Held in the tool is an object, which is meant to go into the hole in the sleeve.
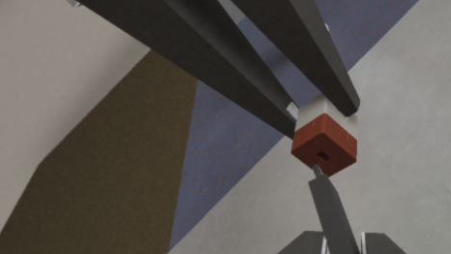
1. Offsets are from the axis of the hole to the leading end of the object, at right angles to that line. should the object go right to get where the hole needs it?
yes
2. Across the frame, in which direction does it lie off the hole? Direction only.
left
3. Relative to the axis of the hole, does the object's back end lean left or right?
right
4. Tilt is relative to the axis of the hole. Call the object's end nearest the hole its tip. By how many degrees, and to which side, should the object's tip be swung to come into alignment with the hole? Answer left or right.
17.9 degrees, right
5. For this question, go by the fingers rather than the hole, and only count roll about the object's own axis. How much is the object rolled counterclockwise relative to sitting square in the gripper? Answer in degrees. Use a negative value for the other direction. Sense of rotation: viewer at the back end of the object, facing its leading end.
+23.1
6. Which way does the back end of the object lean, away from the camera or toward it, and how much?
Toward the camera, 6.4 degrees.
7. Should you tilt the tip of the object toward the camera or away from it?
toward
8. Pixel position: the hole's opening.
[323, 156]
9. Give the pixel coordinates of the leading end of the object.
[317, 169]
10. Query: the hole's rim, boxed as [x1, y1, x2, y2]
[315, 151, 331, 162]
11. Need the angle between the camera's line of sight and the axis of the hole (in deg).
46.8 degrees
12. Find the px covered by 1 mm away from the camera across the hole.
1.9
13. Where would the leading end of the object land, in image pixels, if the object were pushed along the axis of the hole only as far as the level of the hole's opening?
[318, 160]
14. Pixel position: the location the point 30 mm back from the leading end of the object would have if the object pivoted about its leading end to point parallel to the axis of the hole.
[308, 240]
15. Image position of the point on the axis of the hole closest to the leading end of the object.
[322, 165]
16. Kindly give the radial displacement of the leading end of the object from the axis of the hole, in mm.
3 mm
